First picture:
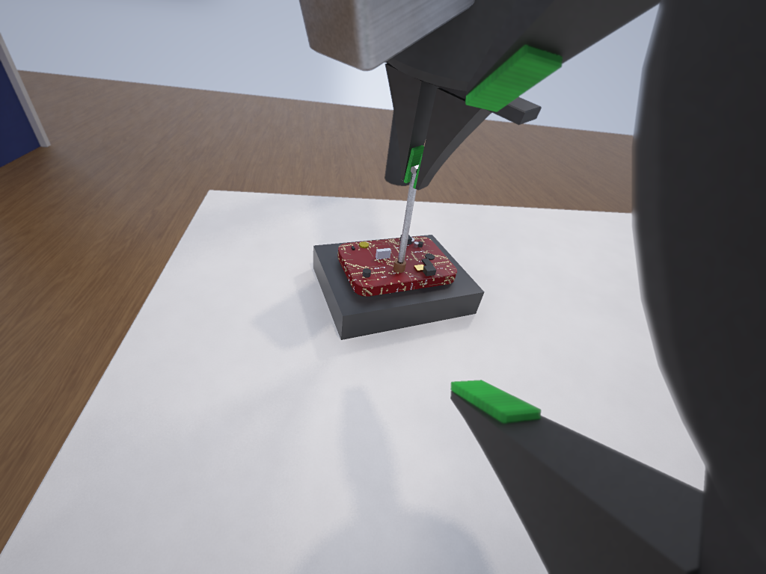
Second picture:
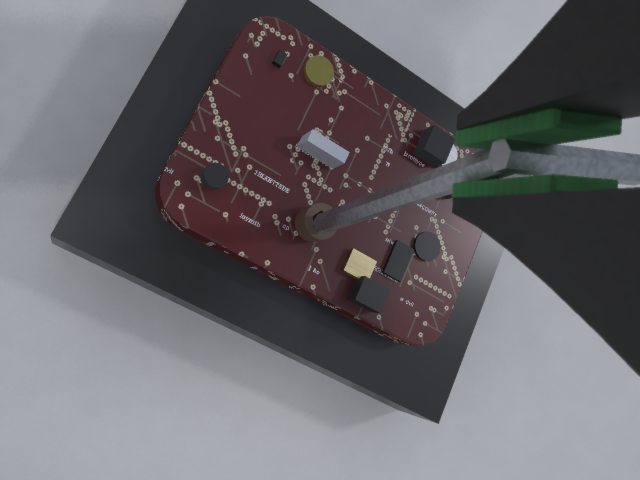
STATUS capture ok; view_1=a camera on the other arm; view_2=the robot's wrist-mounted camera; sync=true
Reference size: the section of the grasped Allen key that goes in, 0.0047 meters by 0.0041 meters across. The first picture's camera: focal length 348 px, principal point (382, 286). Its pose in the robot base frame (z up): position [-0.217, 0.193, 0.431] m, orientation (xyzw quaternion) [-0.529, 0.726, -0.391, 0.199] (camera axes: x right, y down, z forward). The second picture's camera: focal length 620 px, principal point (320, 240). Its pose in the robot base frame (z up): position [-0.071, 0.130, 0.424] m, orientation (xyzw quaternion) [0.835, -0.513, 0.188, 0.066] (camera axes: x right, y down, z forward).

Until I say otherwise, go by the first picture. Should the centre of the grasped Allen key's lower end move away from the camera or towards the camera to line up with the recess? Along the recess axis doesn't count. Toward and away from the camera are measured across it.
Away
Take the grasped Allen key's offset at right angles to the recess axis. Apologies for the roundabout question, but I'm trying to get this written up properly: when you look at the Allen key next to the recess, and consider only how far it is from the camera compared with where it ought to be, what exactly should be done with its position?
Move it farther from the camera
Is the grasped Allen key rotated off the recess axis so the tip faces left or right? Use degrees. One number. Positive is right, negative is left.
+1.2
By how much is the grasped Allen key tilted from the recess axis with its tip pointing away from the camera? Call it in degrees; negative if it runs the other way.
-1.1
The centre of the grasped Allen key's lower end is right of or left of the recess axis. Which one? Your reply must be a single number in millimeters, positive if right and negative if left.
+0.3
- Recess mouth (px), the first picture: (400, 261)
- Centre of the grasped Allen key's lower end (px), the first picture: (400, 261)
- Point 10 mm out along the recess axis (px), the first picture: (402, 250)
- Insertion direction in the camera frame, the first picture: [-0.12, 0.78, 0.61]
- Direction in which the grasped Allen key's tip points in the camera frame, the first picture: [-0.11, 0.79, 0.60]
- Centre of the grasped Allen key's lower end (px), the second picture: (321, 223)
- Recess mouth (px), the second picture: (321, 221)
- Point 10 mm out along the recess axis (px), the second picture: (339, 216)
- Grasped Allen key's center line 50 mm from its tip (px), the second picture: (441, 181)
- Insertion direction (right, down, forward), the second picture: [-0.38, 0.08, 0.92]
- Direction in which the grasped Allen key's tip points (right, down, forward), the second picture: [-0.38, 0.11, 0.92]
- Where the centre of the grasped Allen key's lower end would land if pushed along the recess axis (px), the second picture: (319, 224)
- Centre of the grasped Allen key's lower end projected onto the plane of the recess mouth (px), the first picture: (400, 262)
